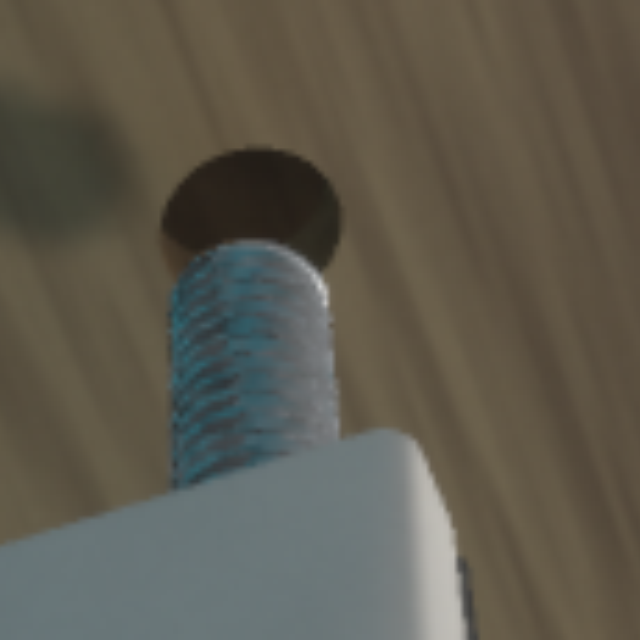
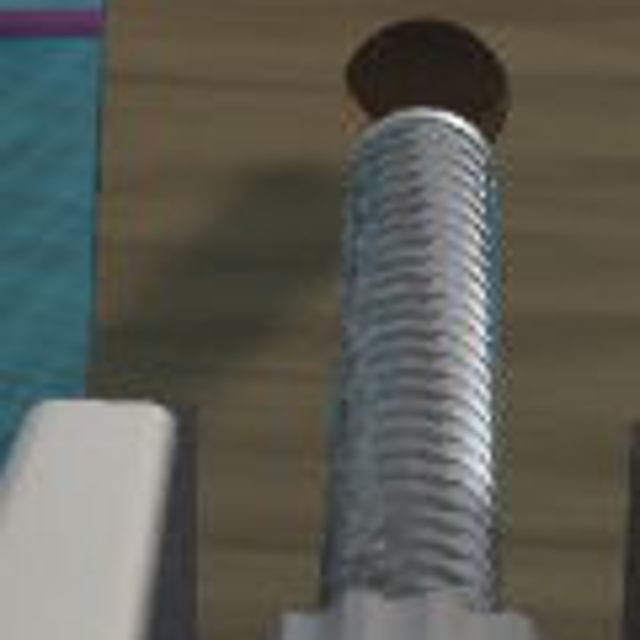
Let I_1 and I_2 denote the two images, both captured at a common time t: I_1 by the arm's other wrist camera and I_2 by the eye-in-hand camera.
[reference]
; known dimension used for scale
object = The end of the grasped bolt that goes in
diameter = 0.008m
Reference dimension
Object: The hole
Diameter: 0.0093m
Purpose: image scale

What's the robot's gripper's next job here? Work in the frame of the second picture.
Tilt the grasped bolt's tail end 8° nearer to the camera, pivoting on its tip. Move the grasped bolt 1.1 mm nearer to the camera. Then slide it straight in.
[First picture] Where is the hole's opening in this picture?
(251, 229)
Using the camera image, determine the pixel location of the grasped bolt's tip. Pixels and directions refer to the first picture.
(248, 303)
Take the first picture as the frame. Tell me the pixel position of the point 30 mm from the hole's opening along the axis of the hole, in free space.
(357, 590)
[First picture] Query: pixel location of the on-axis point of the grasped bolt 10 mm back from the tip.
(254, 428)
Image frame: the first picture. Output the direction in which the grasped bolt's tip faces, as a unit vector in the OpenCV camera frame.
[-0.04, -0.44, 0.90]
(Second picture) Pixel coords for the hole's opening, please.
(424, 98)
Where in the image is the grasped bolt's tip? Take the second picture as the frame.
(422, 167)
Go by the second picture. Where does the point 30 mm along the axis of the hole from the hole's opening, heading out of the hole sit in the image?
(416, 371)
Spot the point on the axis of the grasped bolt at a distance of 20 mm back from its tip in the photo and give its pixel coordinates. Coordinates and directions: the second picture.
(414, 403)
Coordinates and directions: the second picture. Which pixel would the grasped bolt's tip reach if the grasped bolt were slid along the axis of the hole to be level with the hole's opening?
(423, 117)
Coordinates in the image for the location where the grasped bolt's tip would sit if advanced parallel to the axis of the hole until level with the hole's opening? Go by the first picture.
(229, 237)
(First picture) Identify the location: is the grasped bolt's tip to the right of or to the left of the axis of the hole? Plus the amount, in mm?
1.1 mm left
